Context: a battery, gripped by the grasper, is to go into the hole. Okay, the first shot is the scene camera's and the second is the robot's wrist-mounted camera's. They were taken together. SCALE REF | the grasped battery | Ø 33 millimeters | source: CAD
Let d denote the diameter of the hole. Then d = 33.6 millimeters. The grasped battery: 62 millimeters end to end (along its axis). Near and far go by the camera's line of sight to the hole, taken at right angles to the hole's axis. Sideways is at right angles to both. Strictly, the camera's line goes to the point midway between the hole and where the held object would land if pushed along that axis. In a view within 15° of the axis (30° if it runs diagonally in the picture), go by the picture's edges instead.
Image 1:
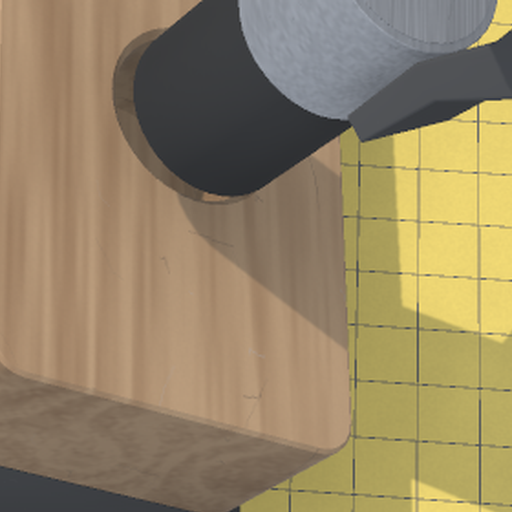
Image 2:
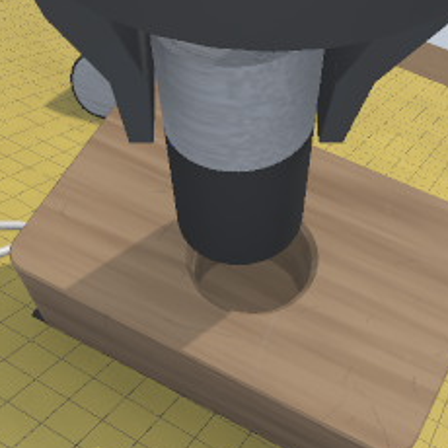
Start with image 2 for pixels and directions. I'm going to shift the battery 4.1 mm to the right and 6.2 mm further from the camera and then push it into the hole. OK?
No. That move goes the wrong way. Tilt the battery's rear end 3° to the right and 3° nearer to the camera, pivoting on its leading end. Move the battery 4.1 mm to the right and 6.2 mm nearer to the camera. Then push it straight in.
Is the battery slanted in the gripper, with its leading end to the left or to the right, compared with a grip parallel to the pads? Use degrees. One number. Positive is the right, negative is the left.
+4
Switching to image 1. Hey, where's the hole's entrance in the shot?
(195, 115)
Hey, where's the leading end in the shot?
(211, 112)
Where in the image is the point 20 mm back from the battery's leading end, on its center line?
(272, 65)
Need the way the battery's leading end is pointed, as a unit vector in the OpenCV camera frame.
[-0.46, 0.28, 0.84]
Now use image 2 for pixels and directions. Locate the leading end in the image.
(239, 213)
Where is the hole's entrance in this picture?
(251, 256)
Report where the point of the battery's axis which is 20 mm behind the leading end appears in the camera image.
(239, 160)
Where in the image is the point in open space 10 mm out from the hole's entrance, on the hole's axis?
(253, 236)
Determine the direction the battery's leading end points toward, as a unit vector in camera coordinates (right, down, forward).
[0.07, 0.42, 0.90]
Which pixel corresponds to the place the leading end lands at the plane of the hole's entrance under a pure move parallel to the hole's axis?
(238, 235)
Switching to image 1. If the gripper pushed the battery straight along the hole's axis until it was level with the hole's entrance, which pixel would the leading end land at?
(177, 138)
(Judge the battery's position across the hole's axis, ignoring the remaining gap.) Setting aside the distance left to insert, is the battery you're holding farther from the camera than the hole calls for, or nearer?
Nearer
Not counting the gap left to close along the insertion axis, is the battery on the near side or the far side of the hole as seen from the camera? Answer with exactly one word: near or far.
near
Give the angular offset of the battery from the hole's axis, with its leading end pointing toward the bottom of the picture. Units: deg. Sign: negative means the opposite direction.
-1
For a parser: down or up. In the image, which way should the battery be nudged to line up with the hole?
up
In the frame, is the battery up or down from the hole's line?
It's down from the line in the frame.
